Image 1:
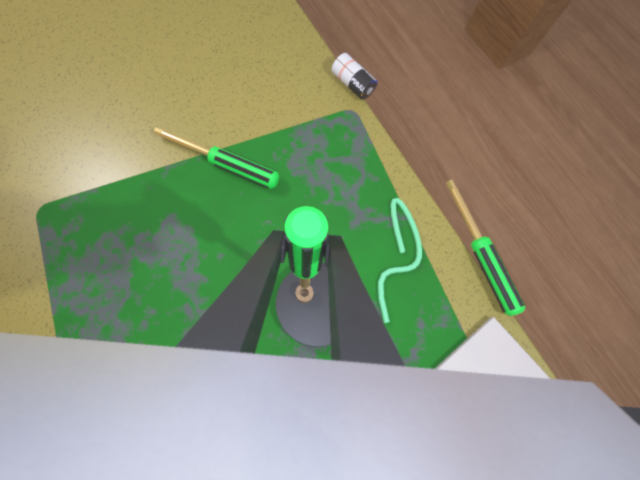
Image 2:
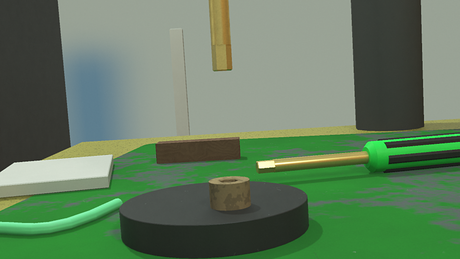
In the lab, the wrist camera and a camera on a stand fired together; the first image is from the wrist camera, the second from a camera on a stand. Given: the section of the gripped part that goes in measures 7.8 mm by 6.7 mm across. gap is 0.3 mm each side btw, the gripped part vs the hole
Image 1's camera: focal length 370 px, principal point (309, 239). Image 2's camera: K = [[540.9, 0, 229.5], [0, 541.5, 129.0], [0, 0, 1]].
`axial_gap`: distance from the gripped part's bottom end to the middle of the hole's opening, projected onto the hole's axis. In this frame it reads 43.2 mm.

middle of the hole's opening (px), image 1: (304, 292)
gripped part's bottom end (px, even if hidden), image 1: (304, 284)
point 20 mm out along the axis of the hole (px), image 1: (304, 288)
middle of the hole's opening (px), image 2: (229, 180)
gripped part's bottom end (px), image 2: (222, 70)
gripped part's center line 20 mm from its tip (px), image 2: (219, 19)
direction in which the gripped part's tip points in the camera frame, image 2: [0.06, 0.99, 0.09]
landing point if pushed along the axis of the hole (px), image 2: (229, 179)
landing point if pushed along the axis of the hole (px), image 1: (304, 292)
